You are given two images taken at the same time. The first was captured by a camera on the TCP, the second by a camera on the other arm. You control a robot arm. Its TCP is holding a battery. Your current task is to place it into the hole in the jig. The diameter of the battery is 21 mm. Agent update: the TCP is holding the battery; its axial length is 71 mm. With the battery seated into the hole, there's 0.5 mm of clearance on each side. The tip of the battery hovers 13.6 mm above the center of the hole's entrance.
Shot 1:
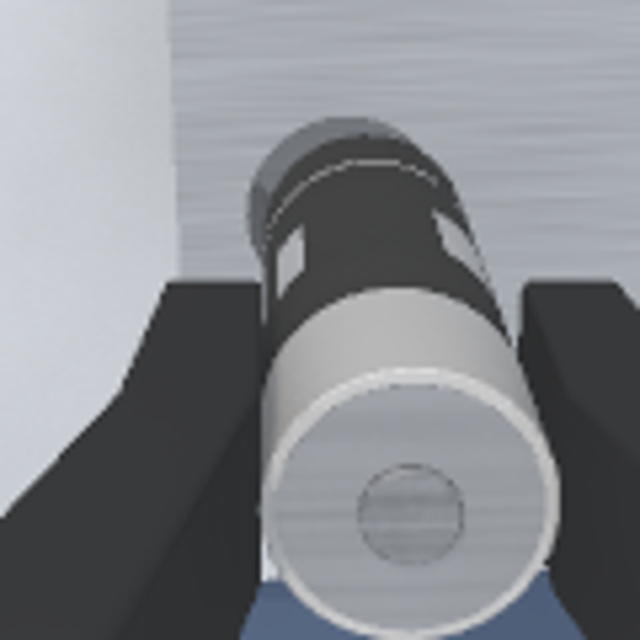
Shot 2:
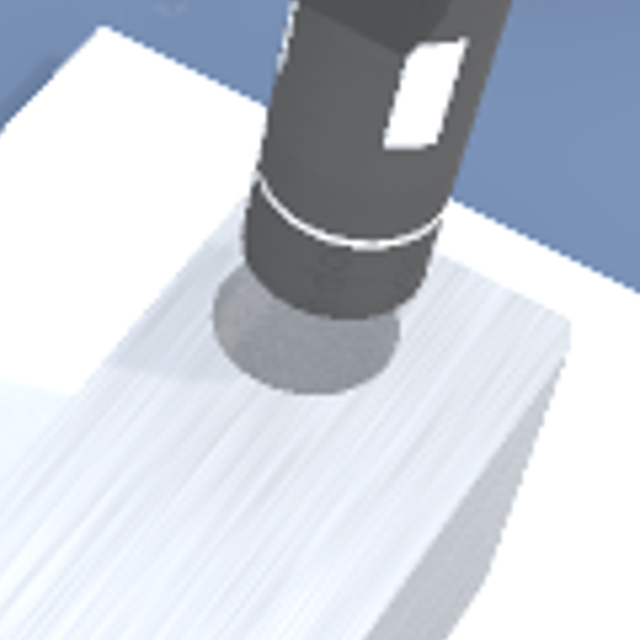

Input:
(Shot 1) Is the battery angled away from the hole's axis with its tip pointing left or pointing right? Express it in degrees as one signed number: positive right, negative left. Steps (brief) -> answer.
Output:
Tip at (363, 232)
50 mm back along its center line: (392, 406)
If it were straight, that would be at (420, 416)
The difference has a component of 24.1 px left
At about 12.58 px/mm, that's 24.1 / 12.58 = 1.9 mm
Its back end leans asin(1.9 / 50) = 2° that way, so its tip points right
Final answer: 2

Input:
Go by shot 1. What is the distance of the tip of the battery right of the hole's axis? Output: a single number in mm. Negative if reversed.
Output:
1.4

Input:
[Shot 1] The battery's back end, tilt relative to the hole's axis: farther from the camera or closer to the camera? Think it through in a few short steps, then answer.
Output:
Tip at (363, 232)
50 mm back along its center line: (392, 406)
If it were straight, that would be at (420, 416)
The difference has a component of 17.5 px closer to the camera
At about 11.46 px/mm, that's 17.5 / 11.46 = 1.5 mm
Its back end leans asin(1.5 / 50) = 2° that way, so its tip points farther from the camera
Final answer: closer

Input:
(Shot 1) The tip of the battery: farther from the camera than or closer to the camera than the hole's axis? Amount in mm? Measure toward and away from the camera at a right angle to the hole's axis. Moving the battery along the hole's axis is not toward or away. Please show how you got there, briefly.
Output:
Shot 1: tip at (363, 232), hole at (344, 213)
Shot 2: tip at (334, 251), hole at (305, 321)
Let g be the gap along the axis, d the offset away from shot 1's camera, and s the offset to the right in shot 1
s ≈ 1.4 mm
In shot 1 it looks 2.5 mm out along the axis: 0.3 g + 0.96 d - 0.01 s = 2.5
In shot 2 it looks 8.0 mm out along the axis: 0.67 g + 0.07 d - 0.74 s = 8.0
Solving: g = 13.7 mm, d = -1.6 mm
Final answer: closer, 1.6 mm

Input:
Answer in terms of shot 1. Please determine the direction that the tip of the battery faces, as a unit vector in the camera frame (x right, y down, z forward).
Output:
[0.03, -0.38, 0.93]

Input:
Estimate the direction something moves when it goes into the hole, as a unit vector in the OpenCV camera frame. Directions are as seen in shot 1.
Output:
[-0.02, -0.39, 0.92]

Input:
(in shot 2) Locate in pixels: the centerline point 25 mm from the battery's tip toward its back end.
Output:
(380, 75)

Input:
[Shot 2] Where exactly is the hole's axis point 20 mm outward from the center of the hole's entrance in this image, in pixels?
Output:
(331, 198)

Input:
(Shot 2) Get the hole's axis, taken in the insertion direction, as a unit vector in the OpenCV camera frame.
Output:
[-0.07, 0.49, 0.87]

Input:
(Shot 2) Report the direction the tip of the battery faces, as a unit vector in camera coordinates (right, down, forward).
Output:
[-0.11, 0.51, 0.85]

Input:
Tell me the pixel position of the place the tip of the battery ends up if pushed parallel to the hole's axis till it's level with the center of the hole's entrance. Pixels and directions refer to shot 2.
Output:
(316, 333)

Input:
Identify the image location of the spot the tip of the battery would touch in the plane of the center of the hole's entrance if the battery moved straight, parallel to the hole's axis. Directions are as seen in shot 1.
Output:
(352, 196)
